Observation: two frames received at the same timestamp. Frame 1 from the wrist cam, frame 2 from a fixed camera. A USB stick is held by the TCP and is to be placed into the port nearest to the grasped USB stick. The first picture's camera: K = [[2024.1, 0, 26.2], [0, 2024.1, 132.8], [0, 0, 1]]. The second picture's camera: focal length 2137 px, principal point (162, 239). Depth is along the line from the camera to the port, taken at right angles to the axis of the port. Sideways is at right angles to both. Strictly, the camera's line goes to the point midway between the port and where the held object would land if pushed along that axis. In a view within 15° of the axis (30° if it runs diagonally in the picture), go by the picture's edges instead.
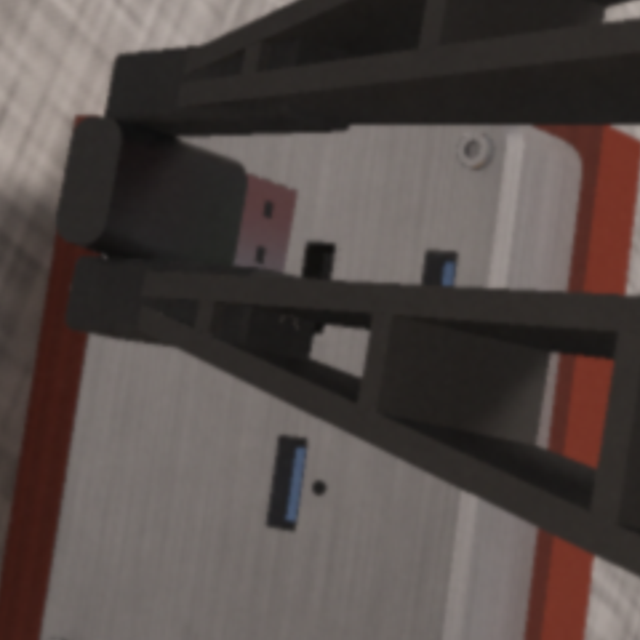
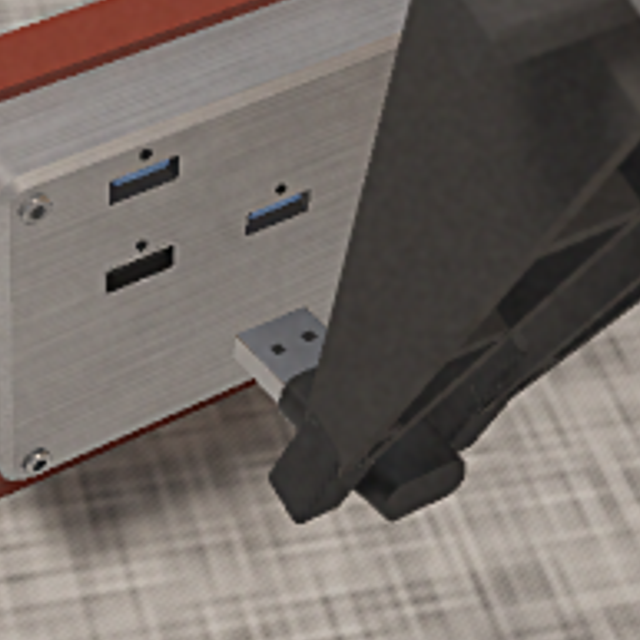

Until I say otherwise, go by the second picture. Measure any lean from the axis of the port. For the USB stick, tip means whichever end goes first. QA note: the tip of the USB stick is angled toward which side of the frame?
Left
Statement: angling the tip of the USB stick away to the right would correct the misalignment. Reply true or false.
true
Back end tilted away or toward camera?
toward
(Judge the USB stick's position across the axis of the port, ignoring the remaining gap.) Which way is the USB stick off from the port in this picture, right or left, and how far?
Left, 1 mm
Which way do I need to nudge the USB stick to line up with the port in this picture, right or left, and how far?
Right, 1 mm
